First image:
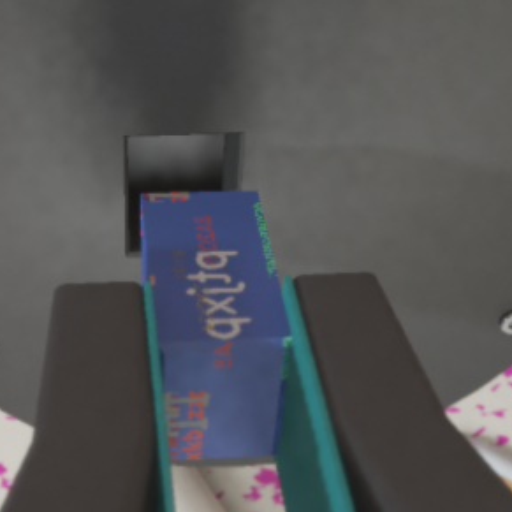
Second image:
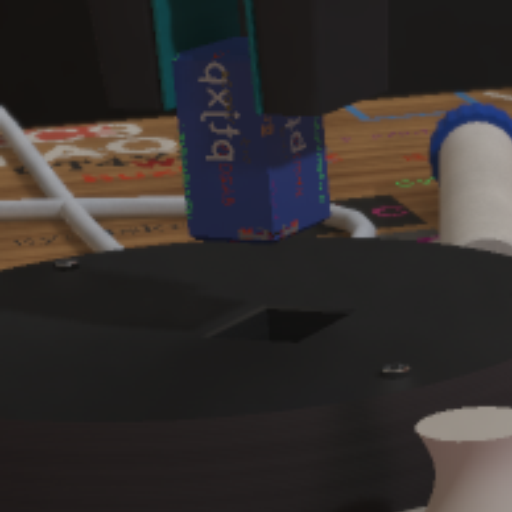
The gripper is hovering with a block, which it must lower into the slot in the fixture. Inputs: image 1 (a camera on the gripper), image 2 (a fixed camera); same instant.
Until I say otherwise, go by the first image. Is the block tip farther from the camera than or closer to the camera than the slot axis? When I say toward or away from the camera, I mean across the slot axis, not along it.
Closer

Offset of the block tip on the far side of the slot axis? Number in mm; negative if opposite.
-2.5
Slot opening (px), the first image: (183, 197)
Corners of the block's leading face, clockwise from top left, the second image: (197, 240), (251, 218), (323, 222), (272, 244)
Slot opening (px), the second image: (280, 322)
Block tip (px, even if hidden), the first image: (196, 247)
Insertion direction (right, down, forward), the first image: [-0.07, -0.67, 0.74]
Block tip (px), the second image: (261, 231)
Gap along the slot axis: 14.8 mm
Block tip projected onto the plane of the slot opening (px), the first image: (185, 181)
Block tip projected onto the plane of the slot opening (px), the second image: (270, 327)

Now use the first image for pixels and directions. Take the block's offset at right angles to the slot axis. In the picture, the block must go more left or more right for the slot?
More left

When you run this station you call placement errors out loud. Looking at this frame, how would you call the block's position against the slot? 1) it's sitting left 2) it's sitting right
2
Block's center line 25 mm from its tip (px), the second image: (246, 63)

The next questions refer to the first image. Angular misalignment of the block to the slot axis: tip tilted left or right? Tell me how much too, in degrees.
0 degrees
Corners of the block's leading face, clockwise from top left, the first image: (147, 195), (248, 192), (240, 295), (147, 298)

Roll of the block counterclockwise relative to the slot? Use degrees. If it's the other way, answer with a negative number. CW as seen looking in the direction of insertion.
0
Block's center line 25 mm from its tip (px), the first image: (218, 390)
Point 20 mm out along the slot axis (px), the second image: (268, 193)
